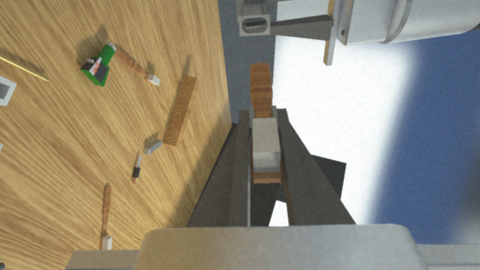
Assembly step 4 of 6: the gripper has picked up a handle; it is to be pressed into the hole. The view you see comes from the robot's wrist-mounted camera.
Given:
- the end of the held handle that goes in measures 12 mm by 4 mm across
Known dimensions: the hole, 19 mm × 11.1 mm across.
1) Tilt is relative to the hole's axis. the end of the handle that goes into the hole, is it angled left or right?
right
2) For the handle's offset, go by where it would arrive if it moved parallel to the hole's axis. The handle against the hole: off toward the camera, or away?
away
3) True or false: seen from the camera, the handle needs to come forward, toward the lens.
True
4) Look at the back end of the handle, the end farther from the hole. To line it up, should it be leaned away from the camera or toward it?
Away
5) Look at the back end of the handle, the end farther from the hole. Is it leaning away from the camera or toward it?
Toward it
